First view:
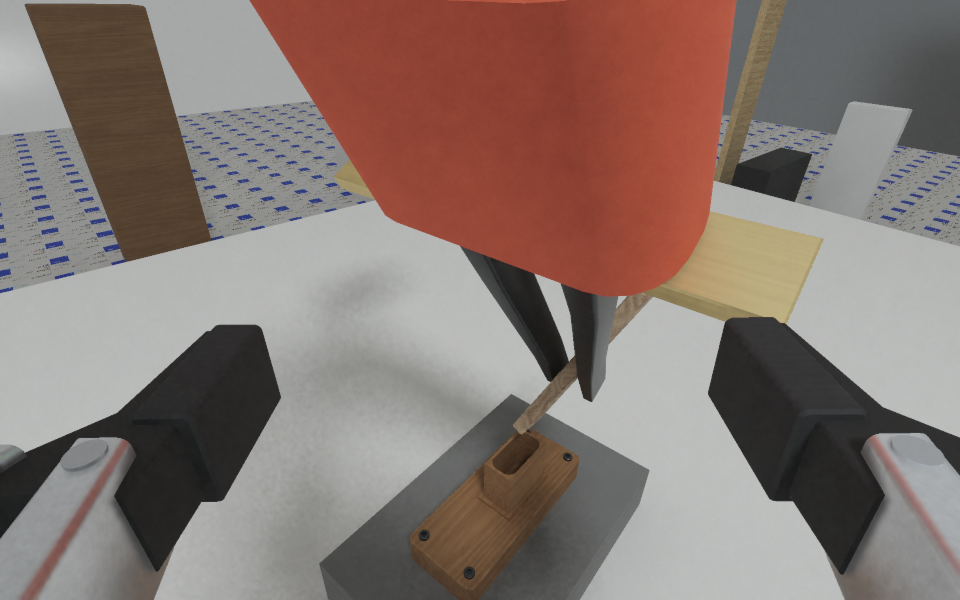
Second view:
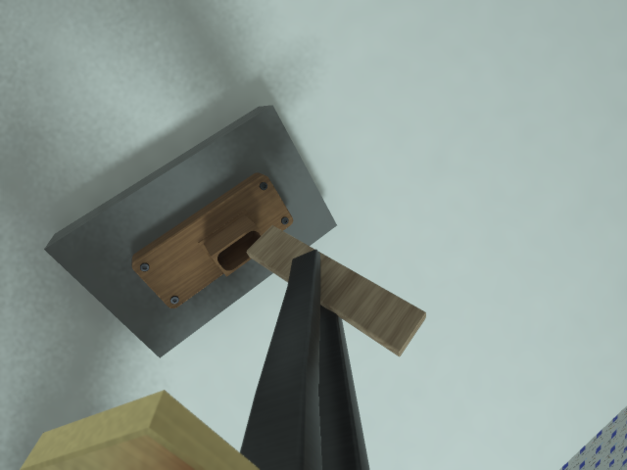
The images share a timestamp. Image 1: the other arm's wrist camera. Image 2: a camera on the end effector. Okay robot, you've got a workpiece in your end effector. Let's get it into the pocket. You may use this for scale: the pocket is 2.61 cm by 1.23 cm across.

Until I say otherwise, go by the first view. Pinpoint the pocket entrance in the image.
(516, 453)
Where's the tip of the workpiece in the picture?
(526, 421)
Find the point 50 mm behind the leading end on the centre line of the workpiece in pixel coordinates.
(590, 351)
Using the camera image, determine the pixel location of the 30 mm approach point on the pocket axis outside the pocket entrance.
(520, 404)
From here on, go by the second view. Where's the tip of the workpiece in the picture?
(261, 241)
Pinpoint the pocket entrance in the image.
(241, 250)
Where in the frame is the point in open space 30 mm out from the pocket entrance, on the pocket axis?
(258, 271)
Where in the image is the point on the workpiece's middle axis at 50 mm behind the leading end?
(338, 288)
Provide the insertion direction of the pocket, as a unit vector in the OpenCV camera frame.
[-0.43, -0.27, 0.86]
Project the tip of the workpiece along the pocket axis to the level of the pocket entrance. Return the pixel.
(255, 235)
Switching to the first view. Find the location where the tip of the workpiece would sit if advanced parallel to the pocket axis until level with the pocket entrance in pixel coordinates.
(525, 437)
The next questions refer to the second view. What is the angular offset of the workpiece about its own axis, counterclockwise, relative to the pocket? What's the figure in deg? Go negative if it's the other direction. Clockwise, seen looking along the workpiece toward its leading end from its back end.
+1
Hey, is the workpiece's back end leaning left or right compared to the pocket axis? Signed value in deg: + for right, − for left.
+24
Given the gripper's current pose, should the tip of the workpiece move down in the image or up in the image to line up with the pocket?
Down
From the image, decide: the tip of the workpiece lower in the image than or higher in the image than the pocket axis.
Higher
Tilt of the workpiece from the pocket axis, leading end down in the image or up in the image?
Up
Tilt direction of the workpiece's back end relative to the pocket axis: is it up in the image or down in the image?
Down
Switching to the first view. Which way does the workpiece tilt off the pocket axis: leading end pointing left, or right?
Left
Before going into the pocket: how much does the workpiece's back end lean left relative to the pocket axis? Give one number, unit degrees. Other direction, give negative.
-28
